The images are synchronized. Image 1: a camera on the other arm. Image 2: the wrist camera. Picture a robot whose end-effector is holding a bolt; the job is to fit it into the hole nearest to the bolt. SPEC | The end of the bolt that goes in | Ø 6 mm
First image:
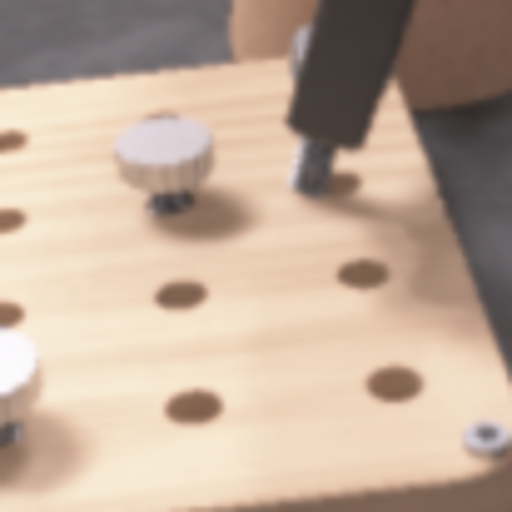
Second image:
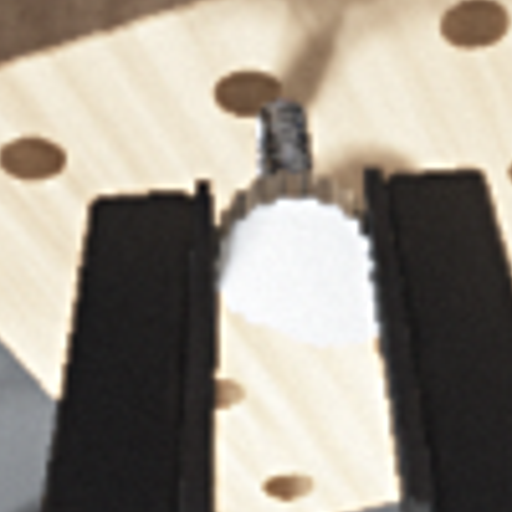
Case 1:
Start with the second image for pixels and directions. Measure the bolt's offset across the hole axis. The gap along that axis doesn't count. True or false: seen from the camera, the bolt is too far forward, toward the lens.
False
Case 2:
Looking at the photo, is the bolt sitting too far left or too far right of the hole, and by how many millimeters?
Too far right, 3.4 mm
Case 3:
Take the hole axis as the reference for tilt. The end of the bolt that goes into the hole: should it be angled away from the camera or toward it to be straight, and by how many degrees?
Toward the camera, 16°
